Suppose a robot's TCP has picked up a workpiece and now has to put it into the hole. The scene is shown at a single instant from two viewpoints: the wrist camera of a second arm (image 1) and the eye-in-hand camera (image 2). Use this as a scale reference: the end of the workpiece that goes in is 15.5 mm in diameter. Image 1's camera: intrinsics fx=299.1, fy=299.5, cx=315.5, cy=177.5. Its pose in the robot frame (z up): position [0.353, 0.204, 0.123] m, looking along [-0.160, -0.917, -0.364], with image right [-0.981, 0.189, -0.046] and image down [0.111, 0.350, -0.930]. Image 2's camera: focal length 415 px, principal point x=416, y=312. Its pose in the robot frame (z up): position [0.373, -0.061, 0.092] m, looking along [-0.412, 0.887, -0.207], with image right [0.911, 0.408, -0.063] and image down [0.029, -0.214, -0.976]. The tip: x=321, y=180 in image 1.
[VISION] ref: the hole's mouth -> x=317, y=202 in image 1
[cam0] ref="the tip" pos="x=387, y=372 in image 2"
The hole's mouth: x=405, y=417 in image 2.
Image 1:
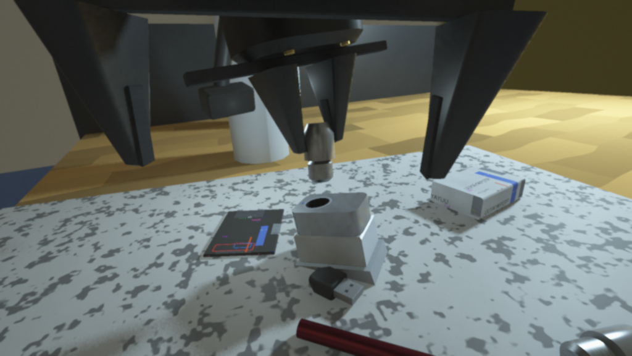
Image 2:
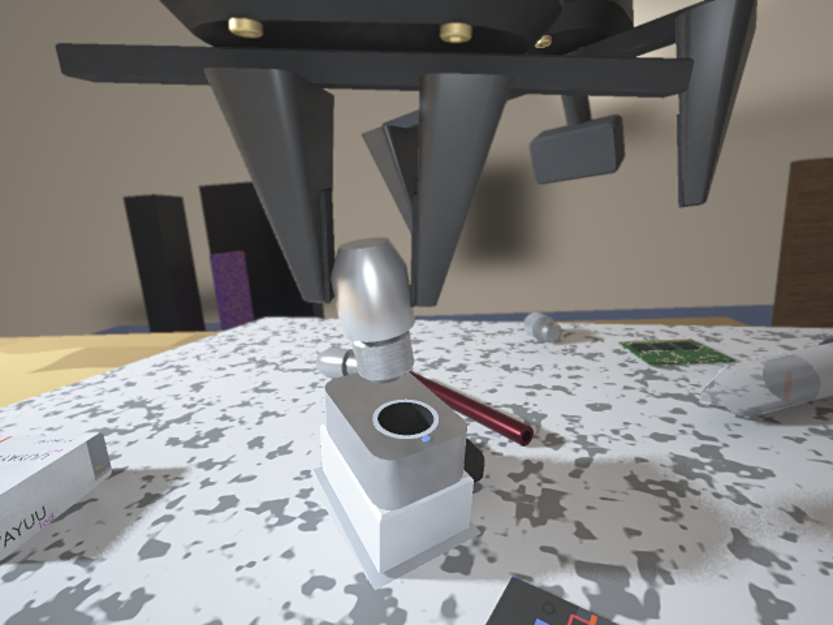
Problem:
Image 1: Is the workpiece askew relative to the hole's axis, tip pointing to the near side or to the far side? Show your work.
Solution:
If it were straight, the workpiece would be seen about 73° from end-on
It's seen about 78° from end-on
Its back end leans 78 - 73 = 5° to the far side, so its tip points to the near side
Answer: near side
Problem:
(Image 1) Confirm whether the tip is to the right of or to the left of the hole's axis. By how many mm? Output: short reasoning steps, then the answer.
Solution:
Tip at x=321, y=180, hole at x=317, y=202
Gap along the axis ≈ 13.3 mm
Pushed straight in, it lands at x=325, y=200
Its miss has a component of 8.3 px right
Scale that way ≈ 1.56 px/mm
Offset = 8.3 / 1.56 = 5.3 mm
Answer: right, 5.3 mm
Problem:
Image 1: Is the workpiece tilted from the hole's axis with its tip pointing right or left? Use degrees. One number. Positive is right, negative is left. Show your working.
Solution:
Tip at x=321, y=180
30 mm back along its center line: x=317, y=132
If it were straight, that would be at x=311, y=134
The difference has a component of 7.0 px right
At about 1.65 px/mm, that's 7.0 / 1.65 = 4.2 mm
Its back end leans asin(4.2 / 30) = 8° that way, so its tip points left
Answer: -8
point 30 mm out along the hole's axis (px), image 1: x=307, y=157
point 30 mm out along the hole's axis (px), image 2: x=408, y=318
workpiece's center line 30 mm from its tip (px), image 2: x=368, y=267
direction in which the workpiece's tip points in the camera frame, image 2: [0.13, 0.93, 0.35]
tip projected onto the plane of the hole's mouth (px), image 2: x=387, y=414
